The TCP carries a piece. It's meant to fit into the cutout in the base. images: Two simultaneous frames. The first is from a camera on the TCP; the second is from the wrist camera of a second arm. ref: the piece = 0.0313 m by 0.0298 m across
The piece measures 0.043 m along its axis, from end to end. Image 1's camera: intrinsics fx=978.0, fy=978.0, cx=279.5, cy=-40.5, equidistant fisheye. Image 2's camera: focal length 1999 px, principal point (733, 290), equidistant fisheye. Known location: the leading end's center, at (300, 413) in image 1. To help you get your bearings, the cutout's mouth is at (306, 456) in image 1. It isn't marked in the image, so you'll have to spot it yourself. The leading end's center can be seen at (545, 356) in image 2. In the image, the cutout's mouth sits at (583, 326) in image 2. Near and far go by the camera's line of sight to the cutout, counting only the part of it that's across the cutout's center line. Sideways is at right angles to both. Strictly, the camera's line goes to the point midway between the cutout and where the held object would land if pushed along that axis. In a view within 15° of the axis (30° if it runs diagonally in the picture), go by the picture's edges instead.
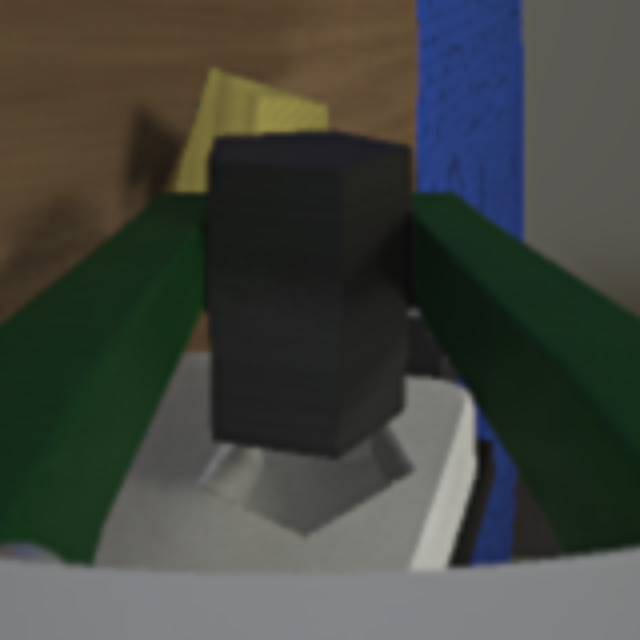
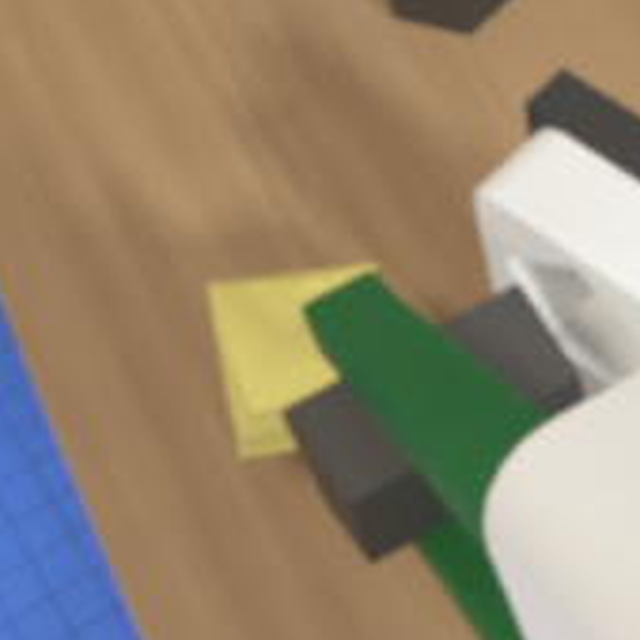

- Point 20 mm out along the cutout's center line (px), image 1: (290, 363)
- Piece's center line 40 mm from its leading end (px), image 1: (301, 170)
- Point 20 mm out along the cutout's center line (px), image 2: (505, 405)
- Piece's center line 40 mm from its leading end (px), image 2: (340, 469)
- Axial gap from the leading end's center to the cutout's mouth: 8.4 mm
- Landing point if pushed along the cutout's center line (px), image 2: (577, 324)
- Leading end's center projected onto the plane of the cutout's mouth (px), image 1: (306, 450)

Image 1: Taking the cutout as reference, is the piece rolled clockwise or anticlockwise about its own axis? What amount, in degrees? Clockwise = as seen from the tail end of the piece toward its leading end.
Anticlockwise, 22°

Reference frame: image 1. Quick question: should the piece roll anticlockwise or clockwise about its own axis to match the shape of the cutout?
Clockwise

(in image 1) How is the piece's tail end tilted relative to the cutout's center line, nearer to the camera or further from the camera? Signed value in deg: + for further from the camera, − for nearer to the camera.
14

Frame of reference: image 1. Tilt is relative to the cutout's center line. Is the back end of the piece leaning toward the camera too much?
No

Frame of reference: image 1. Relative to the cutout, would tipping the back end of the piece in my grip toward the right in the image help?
No

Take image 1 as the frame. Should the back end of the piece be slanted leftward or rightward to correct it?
It should be slanted leftward.
